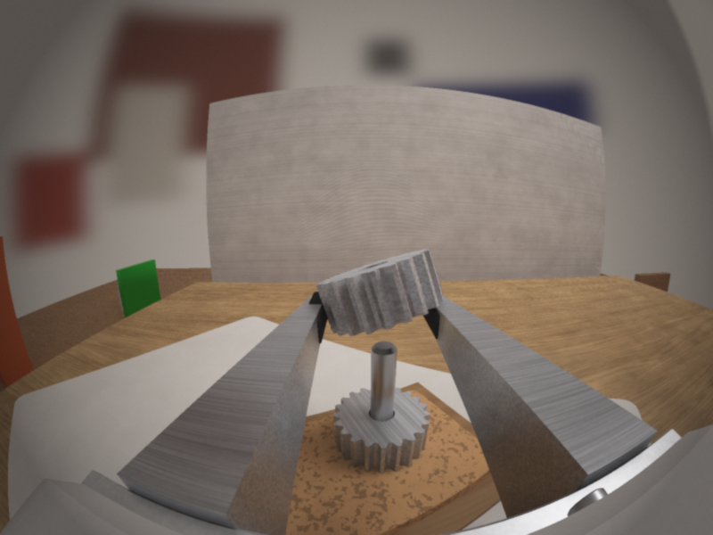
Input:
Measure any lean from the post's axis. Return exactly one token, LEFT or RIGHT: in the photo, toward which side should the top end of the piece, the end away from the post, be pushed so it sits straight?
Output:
RIGHT

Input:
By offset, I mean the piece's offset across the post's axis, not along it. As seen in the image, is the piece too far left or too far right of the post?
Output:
Too far right

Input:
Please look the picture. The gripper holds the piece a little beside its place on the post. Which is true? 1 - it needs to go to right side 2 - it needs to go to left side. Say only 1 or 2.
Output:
2

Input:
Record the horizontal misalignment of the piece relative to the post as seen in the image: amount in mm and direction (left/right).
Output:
0.9 mm right

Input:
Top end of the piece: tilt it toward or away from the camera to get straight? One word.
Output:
toward

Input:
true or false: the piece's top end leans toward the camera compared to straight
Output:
false
